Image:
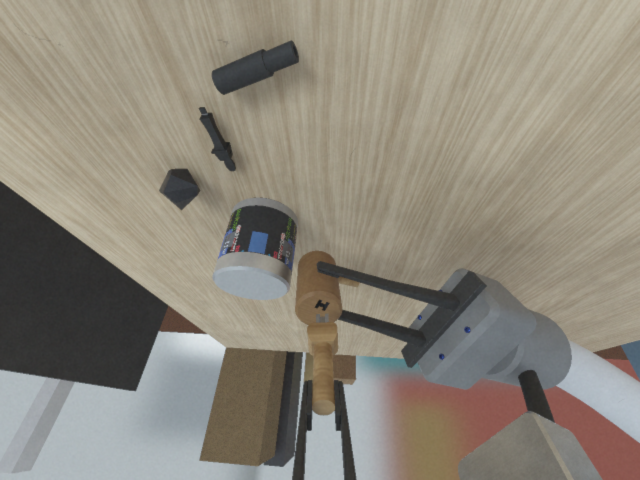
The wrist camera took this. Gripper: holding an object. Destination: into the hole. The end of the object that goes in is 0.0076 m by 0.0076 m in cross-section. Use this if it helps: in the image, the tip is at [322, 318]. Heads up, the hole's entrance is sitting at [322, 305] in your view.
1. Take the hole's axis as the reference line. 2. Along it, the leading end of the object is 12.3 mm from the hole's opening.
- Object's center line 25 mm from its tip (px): [322, 346]
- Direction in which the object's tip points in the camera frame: [0.02, -0.32, 0.95]
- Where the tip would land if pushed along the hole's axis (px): [321, 305]
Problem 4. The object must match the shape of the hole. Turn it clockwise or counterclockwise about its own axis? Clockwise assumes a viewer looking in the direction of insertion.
Clockwise
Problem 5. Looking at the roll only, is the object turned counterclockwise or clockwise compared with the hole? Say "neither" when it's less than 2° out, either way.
Counterclockwise
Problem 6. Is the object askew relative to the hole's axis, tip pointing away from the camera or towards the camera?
Away
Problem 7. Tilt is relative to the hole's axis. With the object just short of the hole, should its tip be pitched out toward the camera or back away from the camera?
Out toward the camera
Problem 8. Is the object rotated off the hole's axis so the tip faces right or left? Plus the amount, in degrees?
2° right
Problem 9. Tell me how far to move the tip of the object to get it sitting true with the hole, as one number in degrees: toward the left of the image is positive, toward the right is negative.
2°
